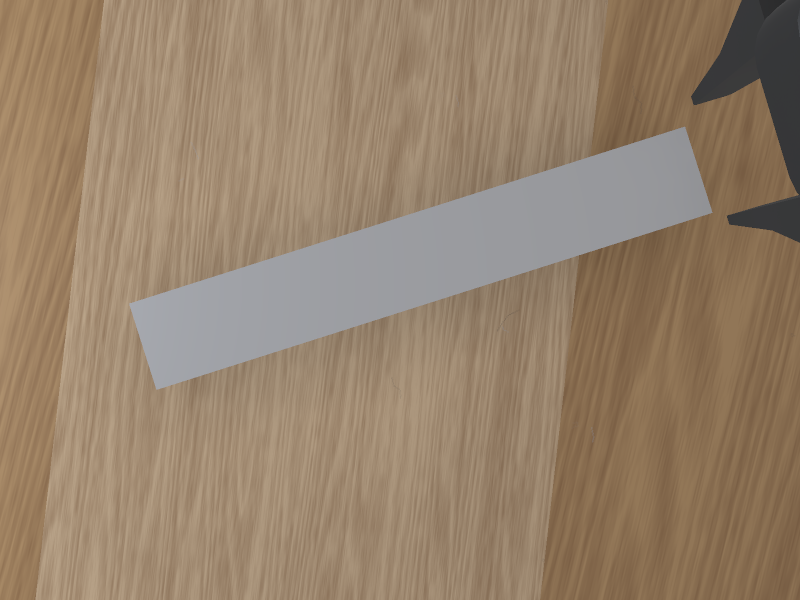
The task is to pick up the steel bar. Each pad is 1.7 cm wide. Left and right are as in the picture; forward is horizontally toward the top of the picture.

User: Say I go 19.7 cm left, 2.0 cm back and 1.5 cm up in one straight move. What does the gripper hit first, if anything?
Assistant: Nothing
